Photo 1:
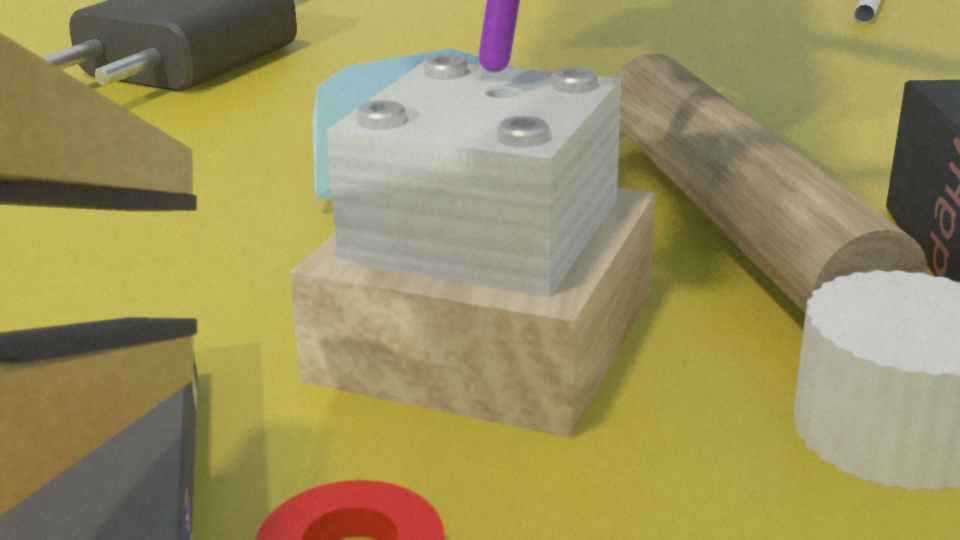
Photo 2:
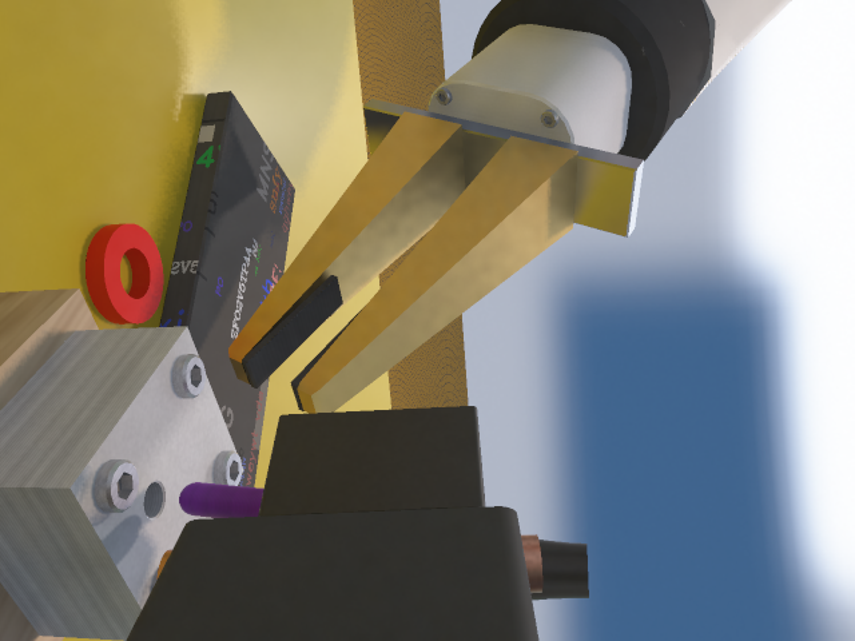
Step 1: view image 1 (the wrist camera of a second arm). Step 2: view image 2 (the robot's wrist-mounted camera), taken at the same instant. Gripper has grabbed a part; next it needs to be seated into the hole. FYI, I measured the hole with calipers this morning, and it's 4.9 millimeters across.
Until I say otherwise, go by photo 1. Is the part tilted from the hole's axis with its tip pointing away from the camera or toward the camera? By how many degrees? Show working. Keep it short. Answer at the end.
Tip at (491, 72)
10 mm back along its center line: (503, 0)
If it were straight, that would be at (490, 1)
The difference has a component of 2.6 px away from the camera
At about 1.81 px/mm, that's 2.6 / 1.81 = 1.4 mm
Its back end leans asin(1.4 / 10) = 8° that way, so its tip points toward the camera
Final answer: Toward, 8°
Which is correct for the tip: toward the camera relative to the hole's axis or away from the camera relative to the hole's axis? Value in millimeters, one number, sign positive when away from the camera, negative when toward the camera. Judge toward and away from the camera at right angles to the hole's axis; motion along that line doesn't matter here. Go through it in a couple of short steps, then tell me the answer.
Photo 1: tip at (491, 72), hole at (503, 92)
Photo 2: tip at (183, 497), hole at (155, 500)
Let g be the gap along the axis, d the offset away from photo 1's camera, and s the offset to the right in photo 1
s ≈ -1.6 mm
In photo 1 it looks 2.8 mm out along the axis: 0.95 g + 0.32 d = 2.8
In photo 2 it looks -0.4 mm across the axis (down is positive): 0.93 d - 0.36 s = -0.4
Solving: g = 3.3 mm, d = -1.0 mm
Final answer: -1.0
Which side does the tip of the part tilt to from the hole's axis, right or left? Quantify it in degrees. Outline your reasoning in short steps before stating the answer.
Tip at (491, 72)
10 mm back along its center line: (503, 0)
If it were straight, that would be at (490, 1)
The difference has a component of 12.4 px right
At about 7.24 px/mm, that's 12.4 / 7.24 = 1.7 mm
Its back end leans asin(1.7 / 10) = 10° that way, so its tip points left
Final answer: Left, 10°
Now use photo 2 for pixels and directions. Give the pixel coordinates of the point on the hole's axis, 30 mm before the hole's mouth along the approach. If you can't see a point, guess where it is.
(359, 503)
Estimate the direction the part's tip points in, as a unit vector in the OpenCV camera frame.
[-0.91, 0.02, 0.41]
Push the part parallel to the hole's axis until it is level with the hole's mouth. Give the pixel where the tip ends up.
(162, 497)
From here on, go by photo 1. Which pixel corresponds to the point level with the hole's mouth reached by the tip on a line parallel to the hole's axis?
(492, 94)
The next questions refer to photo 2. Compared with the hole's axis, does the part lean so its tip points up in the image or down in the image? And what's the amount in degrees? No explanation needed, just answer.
Up, 4°
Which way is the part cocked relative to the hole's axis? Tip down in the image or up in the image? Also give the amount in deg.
Up, 4°
